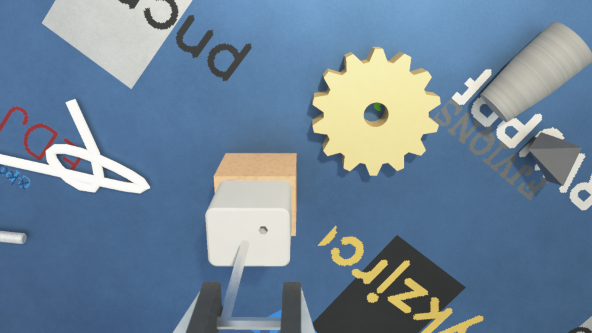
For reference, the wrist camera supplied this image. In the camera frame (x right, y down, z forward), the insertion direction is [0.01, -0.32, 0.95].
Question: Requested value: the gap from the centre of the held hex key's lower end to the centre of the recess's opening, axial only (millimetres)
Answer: 4
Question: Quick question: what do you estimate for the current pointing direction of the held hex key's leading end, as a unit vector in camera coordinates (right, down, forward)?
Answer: [0.02, -0.32, 0.95]
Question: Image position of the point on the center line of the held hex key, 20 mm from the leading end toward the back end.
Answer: (236, 274)
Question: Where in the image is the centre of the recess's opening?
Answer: (263, 230)
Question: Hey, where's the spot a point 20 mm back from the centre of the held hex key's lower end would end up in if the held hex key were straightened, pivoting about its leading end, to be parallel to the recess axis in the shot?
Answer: (237, 274)
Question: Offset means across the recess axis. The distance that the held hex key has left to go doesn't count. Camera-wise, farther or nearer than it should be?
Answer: Farther
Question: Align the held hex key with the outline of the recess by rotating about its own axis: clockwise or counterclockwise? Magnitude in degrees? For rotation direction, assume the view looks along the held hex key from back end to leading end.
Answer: Unclear from this view: somewhere between 5° clockwise and 24° counterclockwise. I'd look again from closer, or from another side.
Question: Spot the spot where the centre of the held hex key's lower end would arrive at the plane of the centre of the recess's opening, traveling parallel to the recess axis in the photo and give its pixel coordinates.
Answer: (246, 238)
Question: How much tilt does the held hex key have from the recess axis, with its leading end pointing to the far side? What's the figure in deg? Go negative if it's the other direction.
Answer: 0
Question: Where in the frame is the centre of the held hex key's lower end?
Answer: (245, 243)
